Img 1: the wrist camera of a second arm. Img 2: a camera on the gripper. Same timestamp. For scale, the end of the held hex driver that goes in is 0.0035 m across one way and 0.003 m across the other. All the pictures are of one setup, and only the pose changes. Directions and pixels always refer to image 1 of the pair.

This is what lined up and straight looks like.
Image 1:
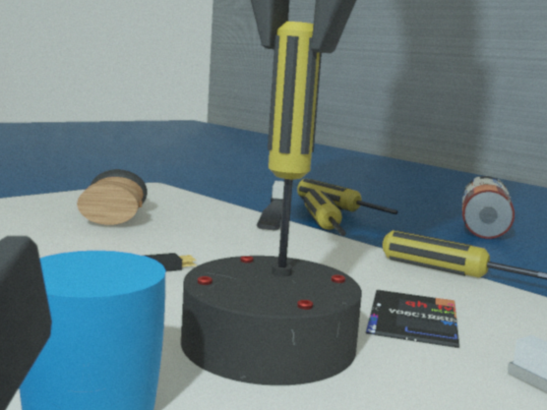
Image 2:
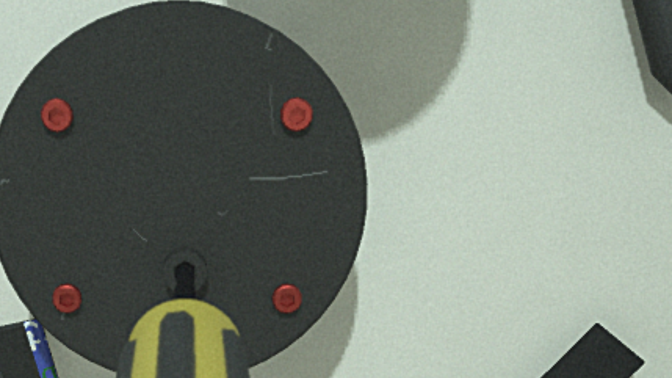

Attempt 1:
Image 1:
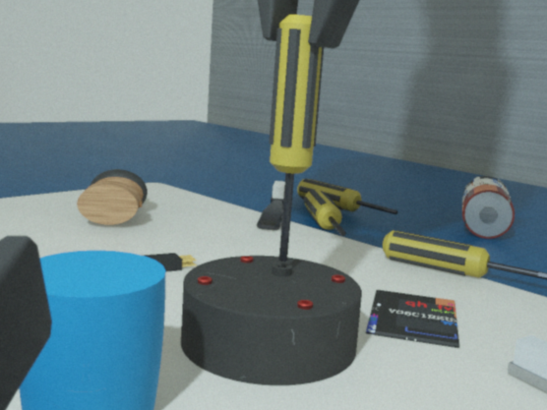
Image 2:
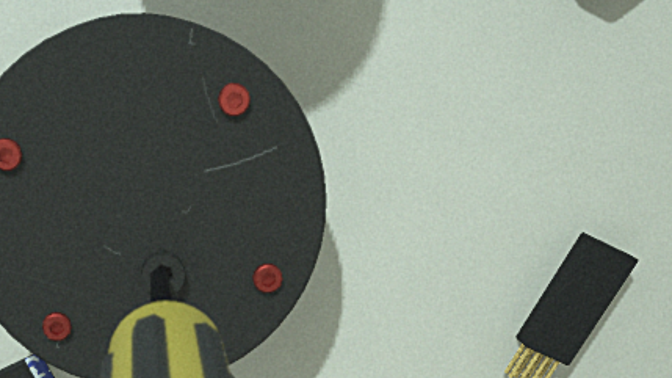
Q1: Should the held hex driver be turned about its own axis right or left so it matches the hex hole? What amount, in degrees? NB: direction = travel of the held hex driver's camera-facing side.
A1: right, 0.9°

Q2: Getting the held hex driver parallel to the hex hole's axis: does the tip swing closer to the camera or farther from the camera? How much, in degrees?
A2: farther, 0.3°
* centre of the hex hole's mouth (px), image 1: [282, 266]
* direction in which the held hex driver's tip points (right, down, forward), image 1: [-0.08, 0.98, 0.18]

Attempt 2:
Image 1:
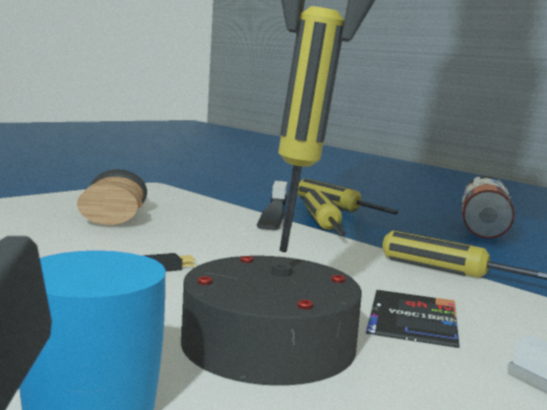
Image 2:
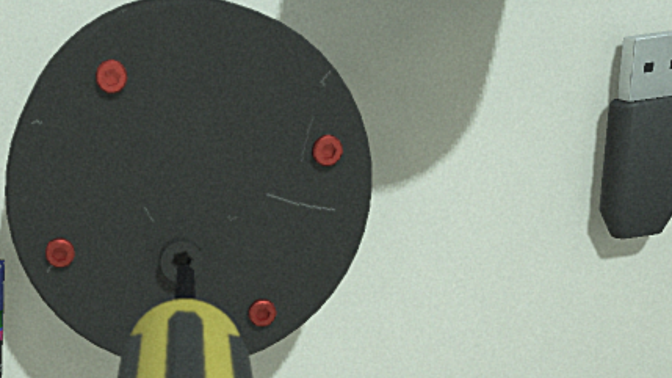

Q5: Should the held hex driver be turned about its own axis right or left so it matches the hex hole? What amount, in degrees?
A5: left, 11.1°

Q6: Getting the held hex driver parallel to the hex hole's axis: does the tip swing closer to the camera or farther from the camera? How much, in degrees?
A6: closer, 2.3°
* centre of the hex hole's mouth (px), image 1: [282, 266]
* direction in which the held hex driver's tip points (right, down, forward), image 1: [-0.16, 0.96, 0.22]

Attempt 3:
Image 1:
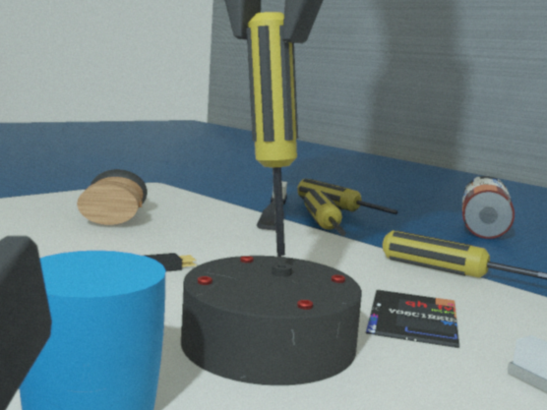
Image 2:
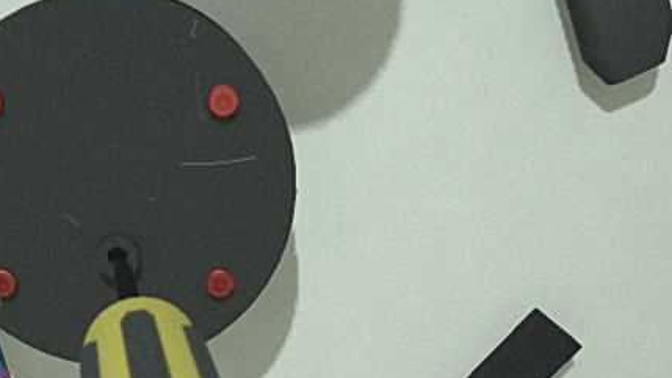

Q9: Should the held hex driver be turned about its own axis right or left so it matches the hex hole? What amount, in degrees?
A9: 0.0°

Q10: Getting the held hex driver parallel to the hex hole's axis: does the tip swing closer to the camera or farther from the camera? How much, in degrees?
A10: farther, 3.0°
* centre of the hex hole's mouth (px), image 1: [282, 266]
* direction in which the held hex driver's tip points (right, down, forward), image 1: [0.05, 0.99, 0.13]

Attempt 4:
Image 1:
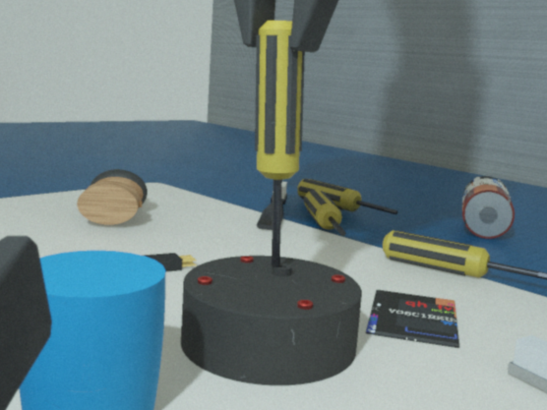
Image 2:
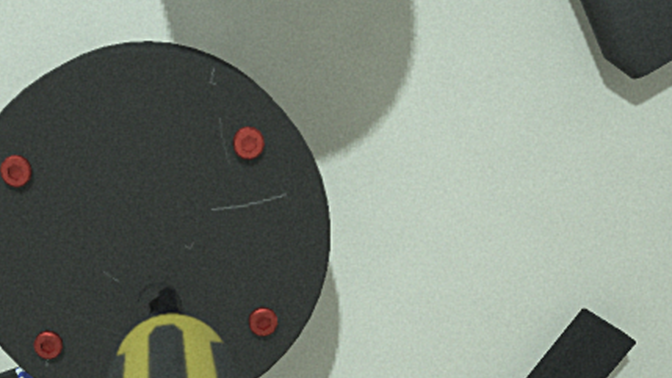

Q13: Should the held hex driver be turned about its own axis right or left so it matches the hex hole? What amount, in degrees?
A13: right, 6.5°

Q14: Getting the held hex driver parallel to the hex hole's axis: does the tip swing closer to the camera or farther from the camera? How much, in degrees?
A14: closer, 1.1°
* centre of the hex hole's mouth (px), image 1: [282, 266]
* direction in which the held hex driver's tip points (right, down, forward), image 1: [-0.03, 0.98, 0.20]
